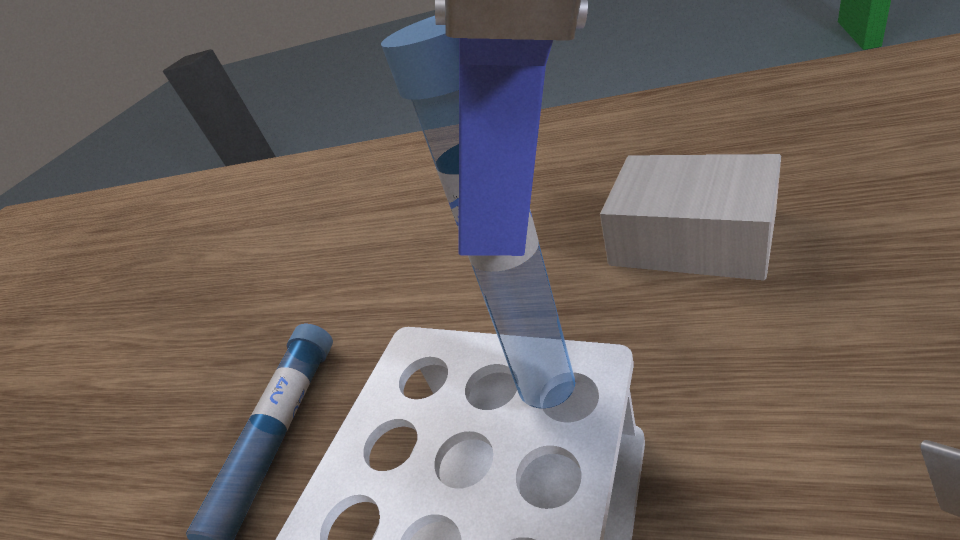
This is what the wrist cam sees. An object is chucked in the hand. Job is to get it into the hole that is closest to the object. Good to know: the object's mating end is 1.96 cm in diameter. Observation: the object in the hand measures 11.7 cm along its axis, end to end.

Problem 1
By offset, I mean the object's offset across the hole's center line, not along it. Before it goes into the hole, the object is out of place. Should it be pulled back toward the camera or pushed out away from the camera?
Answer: Pulled back

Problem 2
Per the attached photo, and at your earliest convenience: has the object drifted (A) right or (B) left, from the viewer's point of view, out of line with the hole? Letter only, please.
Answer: B

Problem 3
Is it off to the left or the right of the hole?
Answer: left

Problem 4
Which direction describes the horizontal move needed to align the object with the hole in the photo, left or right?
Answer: Right

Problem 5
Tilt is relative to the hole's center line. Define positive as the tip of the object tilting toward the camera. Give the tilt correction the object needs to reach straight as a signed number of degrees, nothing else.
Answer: -4
